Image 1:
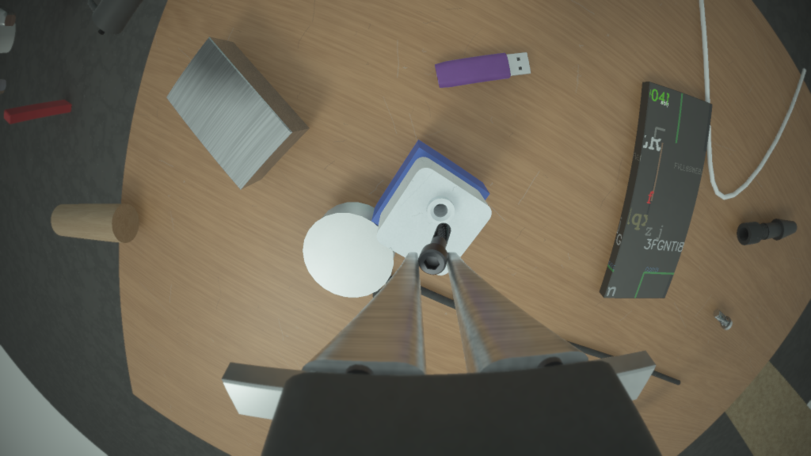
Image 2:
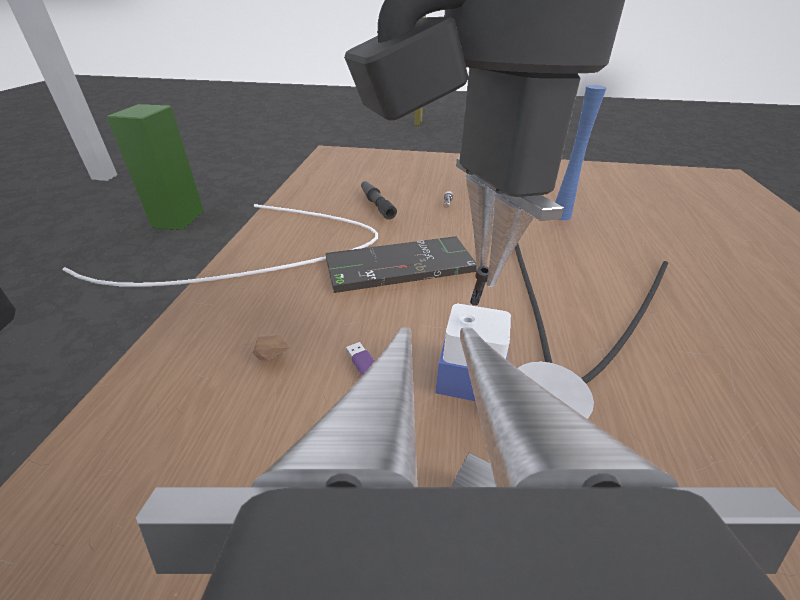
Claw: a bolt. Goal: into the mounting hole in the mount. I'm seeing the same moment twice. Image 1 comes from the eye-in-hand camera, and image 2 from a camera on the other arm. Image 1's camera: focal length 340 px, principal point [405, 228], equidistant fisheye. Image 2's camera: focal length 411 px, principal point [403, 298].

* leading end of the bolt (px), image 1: [443, 229]
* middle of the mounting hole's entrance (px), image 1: [440, 211]
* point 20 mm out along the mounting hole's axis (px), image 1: [446, 230]
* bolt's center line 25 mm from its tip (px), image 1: [433, 258]
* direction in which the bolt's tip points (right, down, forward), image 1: [0.24, -0.38, 0.90]
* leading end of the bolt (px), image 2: [474, 302]
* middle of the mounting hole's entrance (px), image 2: [468, 318]
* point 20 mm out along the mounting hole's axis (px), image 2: [471, 293]
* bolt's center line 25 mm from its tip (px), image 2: [483, 274]
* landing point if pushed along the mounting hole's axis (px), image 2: [471, 317]
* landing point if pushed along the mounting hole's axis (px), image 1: [440, 217]
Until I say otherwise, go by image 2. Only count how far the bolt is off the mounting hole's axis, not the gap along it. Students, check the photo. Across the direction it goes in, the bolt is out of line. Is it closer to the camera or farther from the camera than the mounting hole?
Farther
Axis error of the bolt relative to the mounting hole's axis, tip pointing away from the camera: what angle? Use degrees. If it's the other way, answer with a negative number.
12.0
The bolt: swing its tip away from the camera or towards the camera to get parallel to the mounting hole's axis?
towards
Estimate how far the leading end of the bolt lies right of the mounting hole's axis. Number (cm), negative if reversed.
0.23
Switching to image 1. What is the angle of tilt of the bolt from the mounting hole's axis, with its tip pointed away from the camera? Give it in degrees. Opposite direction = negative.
4.4
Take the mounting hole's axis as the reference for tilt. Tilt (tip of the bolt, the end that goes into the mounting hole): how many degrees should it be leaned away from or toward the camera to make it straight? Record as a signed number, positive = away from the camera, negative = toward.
-4.4°
